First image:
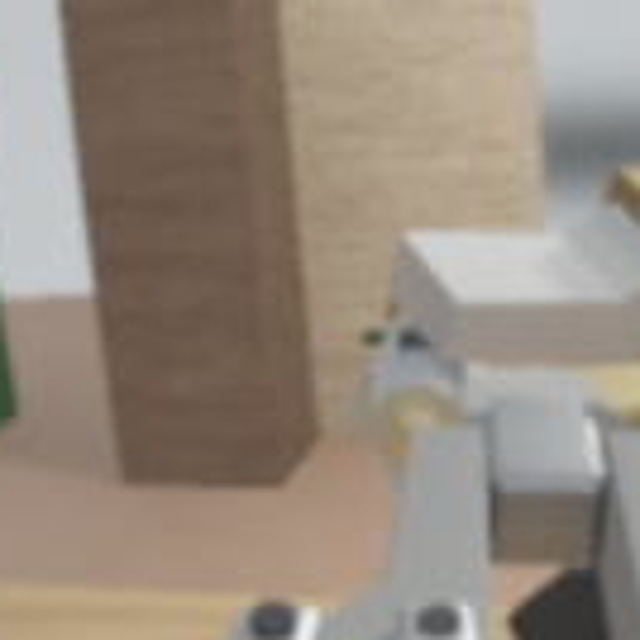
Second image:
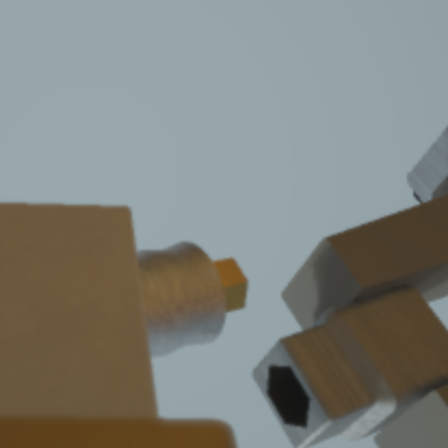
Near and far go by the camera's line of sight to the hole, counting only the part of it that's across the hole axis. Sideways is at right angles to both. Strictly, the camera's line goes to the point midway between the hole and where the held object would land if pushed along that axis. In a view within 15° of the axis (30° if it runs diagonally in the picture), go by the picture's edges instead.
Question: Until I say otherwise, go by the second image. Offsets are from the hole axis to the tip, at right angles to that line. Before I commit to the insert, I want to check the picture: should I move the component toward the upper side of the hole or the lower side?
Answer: Move it toward the lower side in the picture.
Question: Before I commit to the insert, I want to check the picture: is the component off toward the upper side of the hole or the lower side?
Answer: It's off toward the upper side in the picture.
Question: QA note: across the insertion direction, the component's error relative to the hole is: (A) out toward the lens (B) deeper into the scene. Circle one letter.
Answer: B
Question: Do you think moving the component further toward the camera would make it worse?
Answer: No
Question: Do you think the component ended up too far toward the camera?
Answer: No
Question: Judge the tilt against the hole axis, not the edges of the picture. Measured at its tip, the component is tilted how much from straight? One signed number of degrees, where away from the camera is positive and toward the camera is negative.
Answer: +4°
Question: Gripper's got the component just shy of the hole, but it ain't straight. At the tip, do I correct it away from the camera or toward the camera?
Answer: Toward
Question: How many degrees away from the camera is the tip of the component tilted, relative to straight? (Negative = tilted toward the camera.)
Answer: 4°
